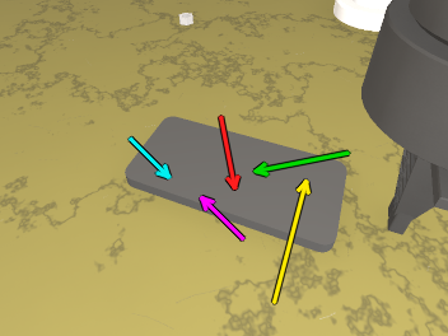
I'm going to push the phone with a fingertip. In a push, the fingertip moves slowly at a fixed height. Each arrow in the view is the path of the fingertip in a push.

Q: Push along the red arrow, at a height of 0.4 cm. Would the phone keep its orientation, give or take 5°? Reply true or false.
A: false
